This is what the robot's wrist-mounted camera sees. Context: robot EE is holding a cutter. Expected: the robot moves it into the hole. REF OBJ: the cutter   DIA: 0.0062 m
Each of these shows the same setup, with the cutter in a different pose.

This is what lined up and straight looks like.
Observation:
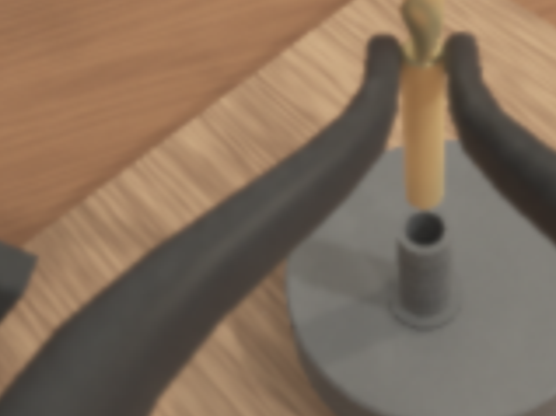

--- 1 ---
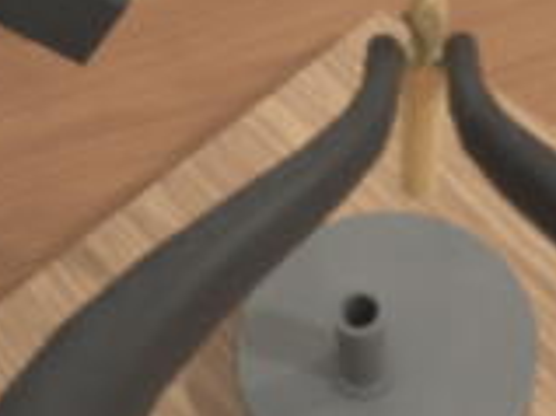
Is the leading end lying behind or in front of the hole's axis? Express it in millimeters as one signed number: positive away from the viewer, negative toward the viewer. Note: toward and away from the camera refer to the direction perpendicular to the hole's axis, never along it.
3.9
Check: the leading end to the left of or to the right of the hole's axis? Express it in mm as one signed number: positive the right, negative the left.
10.8
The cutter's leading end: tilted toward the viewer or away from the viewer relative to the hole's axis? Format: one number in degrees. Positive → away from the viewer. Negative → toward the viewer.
3
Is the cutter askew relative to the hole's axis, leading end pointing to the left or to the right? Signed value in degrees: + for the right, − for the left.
-1
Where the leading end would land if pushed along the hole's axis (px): (418, 288)
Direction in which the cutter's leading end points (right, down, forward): [-0.03, 0.65, 0.76]

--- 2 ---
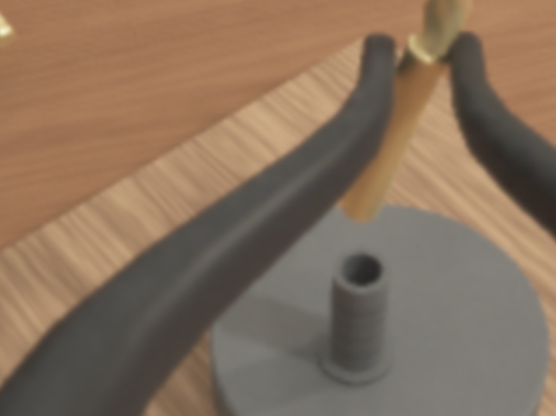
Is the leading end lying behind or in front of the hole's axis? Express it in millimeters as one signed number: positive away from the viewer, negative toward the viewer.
1.5
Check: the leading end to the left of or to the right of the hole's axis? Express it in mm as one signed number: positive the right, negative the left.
-1.1
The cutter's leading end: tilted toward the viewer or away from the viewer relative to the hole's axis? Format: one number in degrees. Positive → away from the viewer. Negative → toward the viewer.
1
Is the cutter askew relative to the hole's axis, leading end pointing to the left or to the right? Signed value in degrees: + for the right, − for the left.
-14
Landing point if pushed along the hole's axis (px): (355, 262)
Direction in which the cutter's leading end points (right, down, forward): [-0.32, 0.75, 0.57]

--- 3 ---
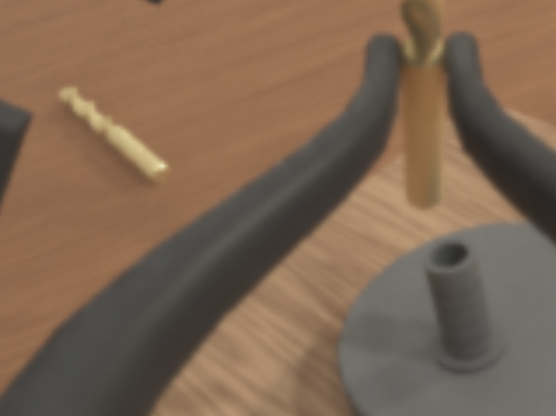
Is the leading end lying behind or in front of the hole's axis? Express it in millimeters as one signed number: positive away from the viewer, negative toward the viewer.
-9.0
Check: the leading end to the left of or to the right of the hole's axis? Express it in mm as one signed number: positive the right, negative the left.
-1.8
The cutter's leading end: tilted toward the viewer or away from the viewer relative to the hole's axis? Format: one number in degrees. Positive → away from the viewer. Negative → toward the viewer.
20
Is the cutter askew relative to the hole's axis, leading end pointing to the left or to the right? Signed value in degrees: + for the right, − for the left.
-7
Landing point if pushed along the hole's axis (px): (446, 290)
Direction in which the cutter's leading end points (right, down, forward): [0.00, 0.70, 0.72]

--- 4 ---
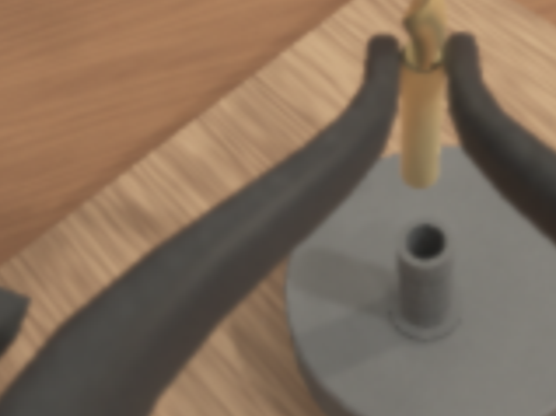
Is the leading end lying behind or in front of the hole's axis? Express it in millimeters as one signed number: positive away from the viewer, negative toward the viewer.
7.1
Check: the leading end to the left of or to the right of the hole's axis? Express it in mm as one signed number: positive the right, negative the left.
-0.8
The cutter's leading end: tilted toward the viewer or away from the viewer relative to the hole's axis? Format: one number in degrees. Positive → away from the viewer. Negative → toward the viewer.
7
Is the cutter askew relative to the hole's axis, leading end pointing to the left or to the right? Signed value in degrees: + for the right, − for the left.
-1
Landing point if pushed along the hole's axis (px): (420, 205)
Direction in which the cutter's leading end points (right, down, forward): [-0.02, 0.59, 0.80]

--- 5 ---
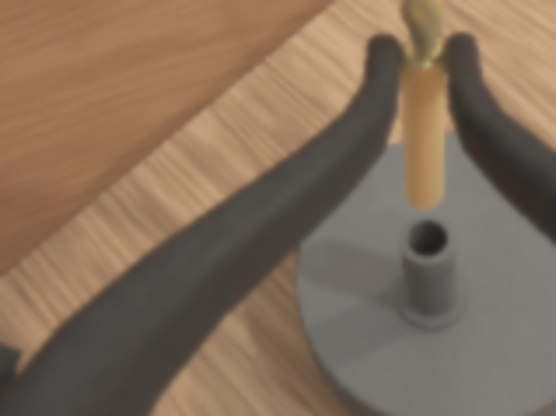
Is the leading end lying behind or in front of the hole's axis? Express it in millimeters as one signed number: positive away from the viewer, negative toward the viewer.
1.4
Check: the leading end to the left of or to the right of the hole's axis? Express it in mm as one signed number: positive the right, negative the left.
0.1
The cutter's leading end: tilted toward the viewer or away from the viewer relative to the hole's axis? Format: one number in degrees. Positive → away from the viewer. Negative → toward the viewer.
-5
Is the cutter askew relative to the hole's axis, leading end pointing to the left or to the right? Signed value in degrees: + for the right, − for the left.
-3
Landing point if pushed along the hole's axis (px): (427, 230)
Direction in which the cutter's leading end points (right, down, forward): [0.00, 0.70, 0.72]

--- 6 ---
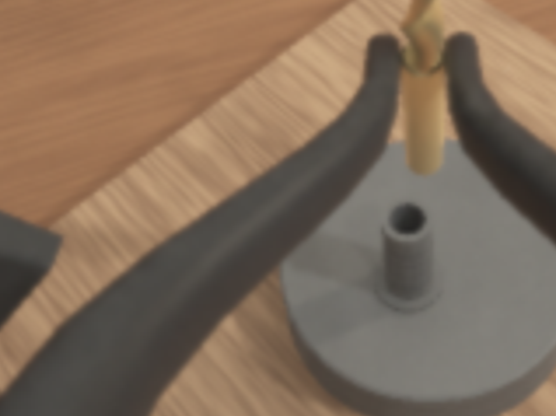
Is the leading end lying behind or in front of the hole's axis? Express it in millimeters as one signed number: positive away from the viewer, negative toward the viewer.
-4.2
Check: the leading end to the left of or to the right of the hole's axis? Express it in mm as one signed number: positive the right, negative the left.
3.1
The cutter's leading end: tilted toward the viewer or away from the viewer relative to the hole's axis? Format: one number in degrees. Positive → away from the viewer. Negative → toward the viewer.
13
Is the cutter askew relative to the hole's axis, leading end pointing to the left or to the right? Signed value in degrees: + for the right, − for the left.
0
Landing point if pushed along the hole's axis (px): (425, 238)
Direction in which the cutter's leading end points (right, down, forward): [0.00, 0.53, 0.85]

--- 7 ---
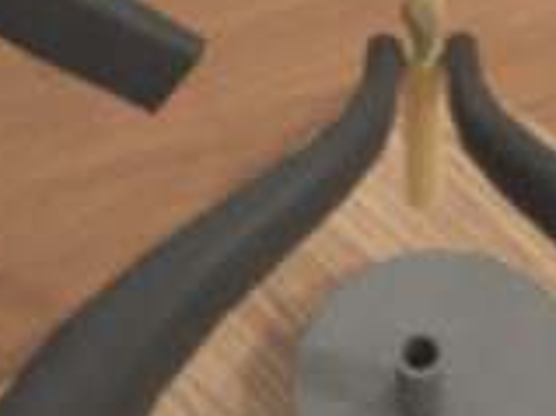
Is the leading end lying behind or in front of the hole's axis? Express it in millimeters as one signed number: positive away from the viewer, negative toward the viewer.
6.3
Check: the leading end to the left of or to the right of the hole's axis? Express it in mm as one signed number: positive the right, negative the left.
1.2
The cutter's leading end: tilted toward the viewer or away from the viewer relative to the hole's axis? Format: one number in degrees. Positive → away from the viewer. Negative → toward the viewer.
0
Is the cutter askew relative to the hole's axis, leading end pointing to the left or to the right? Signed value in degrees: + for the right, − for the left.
0
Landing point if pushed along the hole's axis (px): (425, 320)
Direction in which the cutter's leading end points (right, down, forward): [0.00, 0.70, 0.72]
